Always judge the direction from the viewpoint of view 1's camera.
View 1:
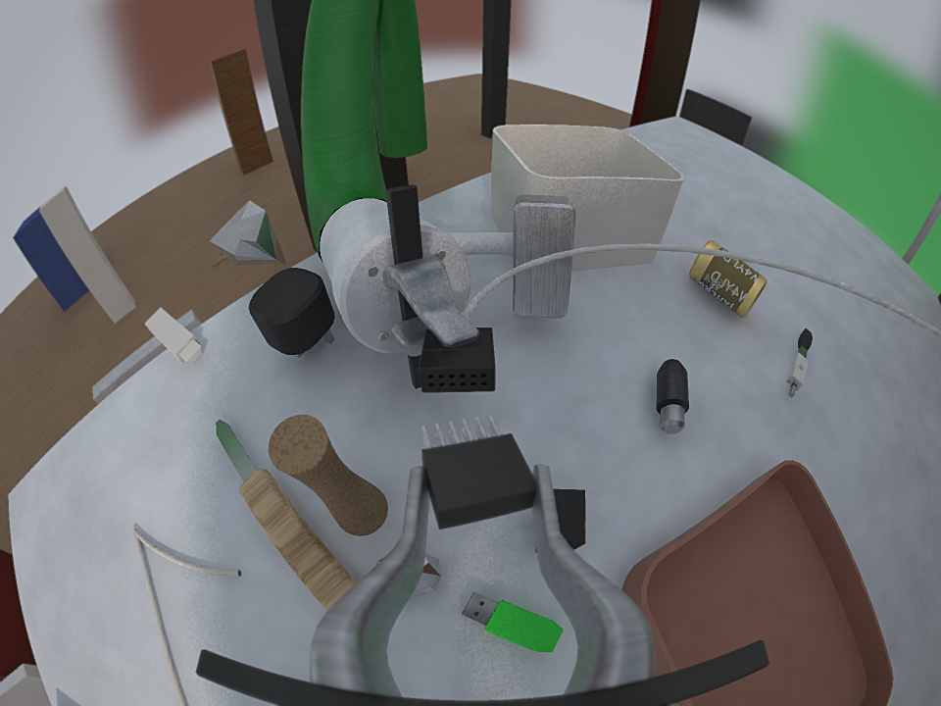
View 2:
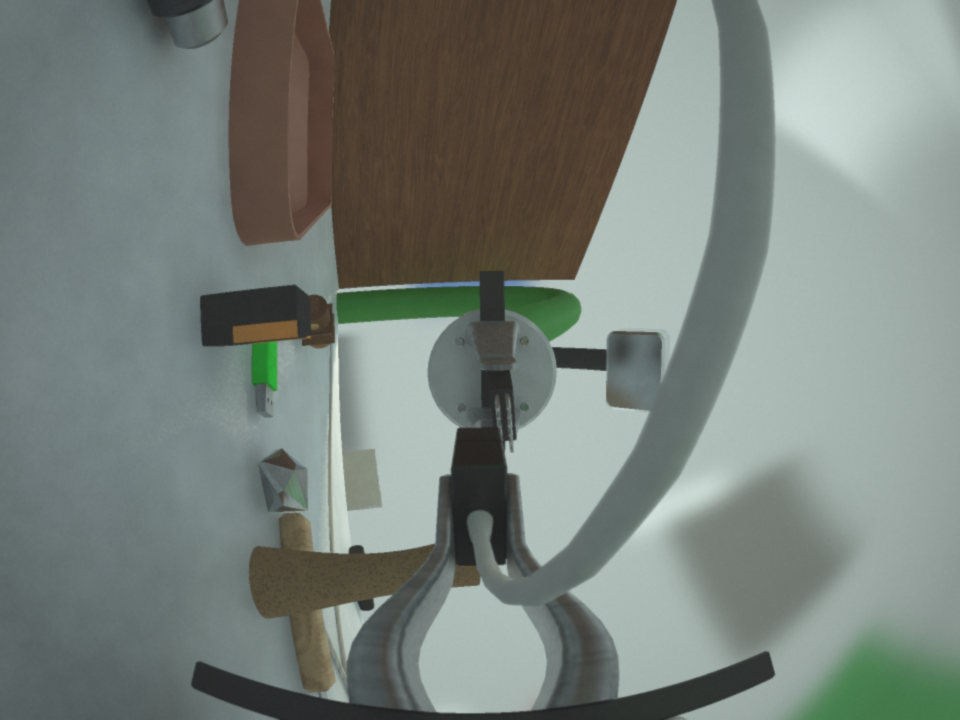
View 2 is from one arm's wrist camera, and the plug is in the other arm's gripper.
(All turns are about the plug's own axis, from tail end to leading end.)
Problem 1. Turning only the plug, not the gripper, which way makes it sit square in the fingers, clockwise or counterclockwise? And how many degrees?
counterclockwise, 5 degrees
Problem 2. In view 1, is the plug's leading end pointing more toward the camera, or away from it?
away
